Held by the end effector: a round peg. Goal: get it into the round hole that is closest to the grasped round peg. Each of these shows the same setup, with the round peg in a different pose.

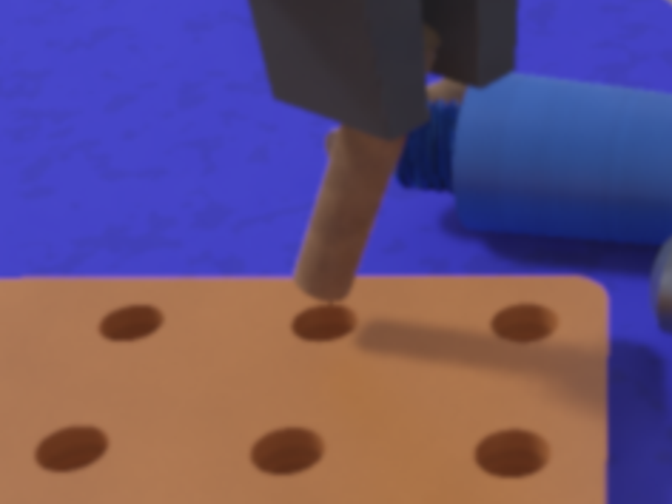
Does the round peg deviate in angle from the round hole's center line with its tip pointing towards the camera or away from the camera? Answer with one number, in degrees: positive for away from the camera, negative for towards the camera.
9.4
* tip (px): (322, 282)
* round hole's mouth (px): (324, 322)
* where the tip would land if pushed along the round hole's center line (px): (329, 327)
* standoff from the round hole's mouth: 7.8 mm

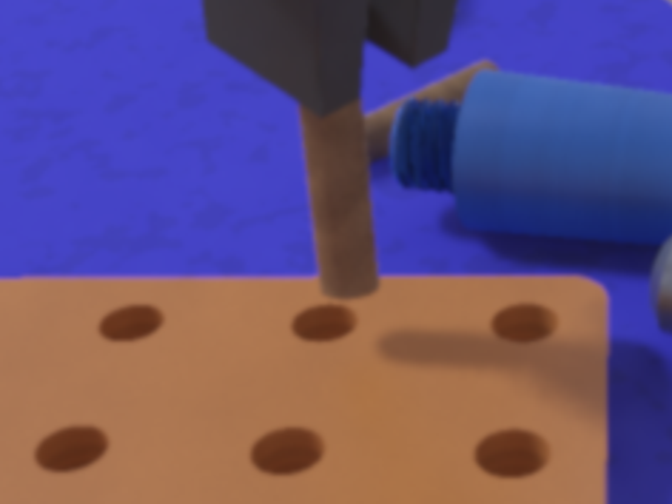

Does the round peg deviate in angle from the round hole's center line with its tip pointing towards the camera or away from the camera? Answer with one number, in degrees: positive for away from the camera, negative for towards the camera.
-9.5
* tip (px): (350, 287)
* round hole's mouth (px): (324, 322)
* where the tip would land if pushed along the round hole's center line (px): (357, 337)
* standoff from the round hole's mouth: 8.5 mm

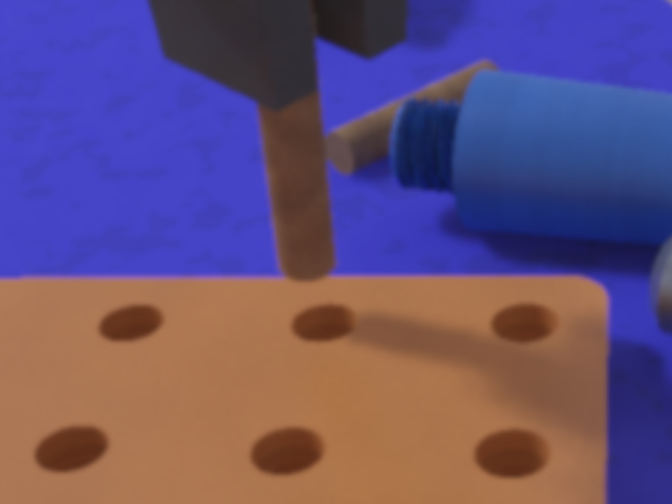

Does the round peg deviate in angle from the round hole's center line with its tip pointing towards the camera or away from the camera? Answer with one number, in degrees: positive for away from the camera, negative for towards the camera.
4.9
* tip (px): (307, 264)
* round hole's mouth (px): (324, 322)
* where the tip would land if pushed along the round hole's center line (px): (316, 319)
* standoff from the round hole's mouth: 9.5 mm

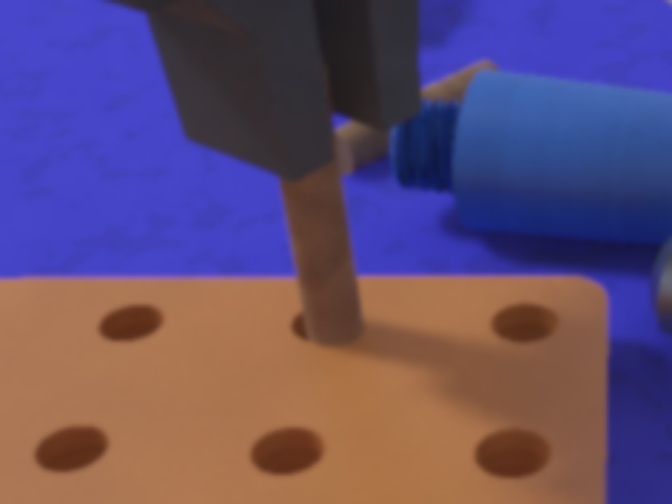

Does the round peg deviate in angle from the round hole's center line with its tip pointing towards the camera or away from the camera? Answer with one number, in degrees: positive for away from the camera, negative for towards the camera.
2.2
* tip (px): (335, 329)
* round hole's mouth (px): (324, 322)
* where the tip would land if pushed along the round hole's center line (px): (336, 331)
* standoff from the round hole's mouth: 0.3 mm

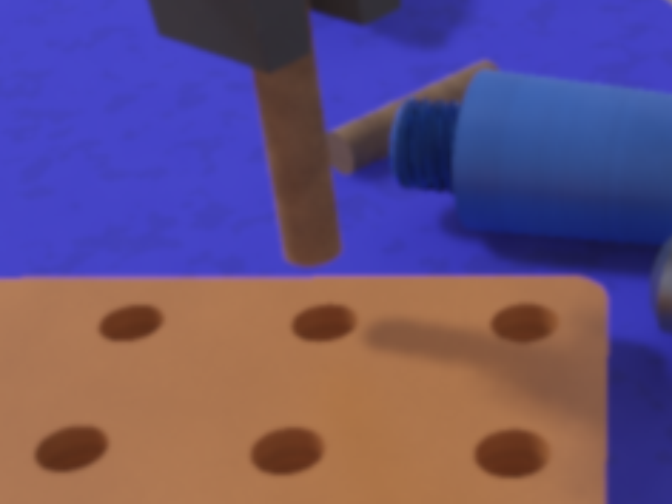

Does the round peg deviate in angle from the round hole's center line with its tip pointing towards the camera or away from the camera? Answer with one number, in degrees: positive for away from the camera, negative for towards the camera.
0.0
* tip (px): (313, 251)
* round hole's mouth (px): (324, 322)
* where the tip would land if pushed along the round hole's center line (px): (324, 322)
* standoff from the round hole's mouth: 12.1 mm

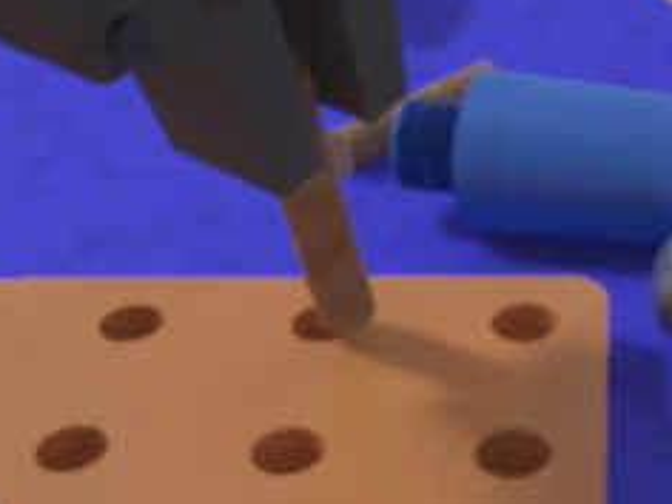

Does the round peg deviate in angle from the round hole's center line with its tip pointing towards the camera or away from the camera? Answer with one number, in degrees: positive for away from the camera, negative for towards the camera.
8.6
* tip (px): (347, 311)
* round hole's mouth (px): (324, 322)
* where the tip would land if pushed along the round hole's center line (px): (350, 334)
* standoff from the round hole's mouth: 3.9 mm

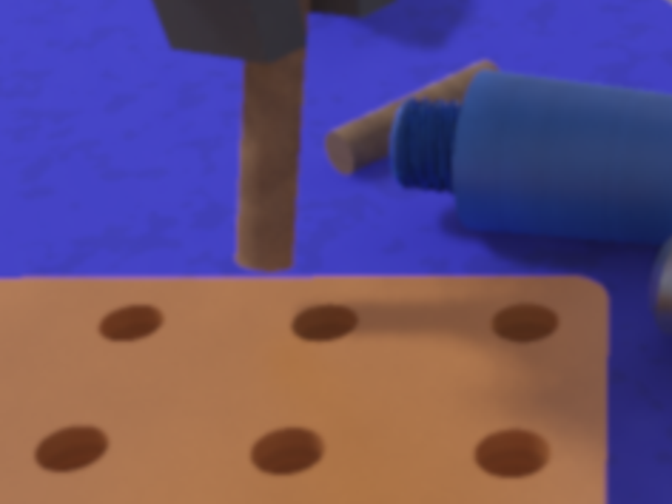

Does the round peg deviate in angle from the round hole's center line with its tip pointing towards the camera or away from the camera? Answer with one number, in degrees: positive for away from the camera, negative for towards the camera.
-11.4
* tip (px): (264, 262)
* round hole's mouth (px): (324, 322)
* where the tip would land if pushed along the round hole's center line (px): (273, 311)
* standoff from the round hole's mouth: 8.4 mm
